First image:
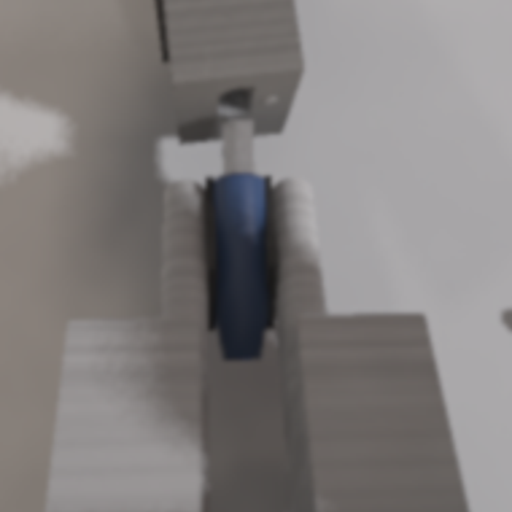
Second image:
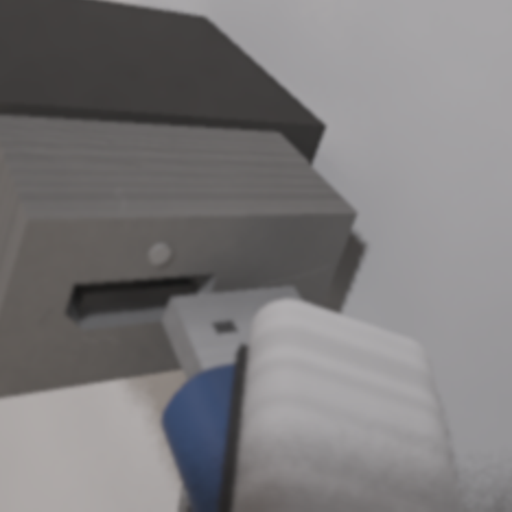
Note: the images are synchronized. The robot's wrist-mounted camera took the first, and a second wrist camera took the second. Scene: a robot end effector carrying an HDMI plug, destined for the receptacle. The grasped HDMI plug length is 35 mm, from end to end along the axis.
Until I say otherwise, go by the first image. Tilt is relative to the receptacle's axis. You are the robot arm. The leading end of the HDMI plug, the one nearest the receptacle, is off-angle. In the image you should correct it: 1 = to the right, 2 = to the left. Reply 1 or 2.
2
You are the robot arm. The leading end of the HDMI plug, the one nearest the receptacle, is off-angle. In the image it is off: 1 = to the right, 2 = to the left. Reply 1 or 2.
1
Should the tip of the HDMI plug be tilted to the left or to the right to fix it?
The tip should be tilted to the left.
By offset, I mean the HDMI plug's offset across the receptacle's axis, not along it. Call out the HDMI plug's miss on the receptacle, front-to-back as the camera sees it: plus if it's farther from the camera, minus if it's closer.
+8.2 mm
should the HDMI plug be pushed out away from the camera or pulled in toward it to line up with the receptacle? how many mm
pulled in toward the camera, 8.2 mm
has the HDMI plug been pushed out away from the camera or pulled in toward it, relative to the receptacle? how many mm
pushed out away from the camera, 8.2 mm
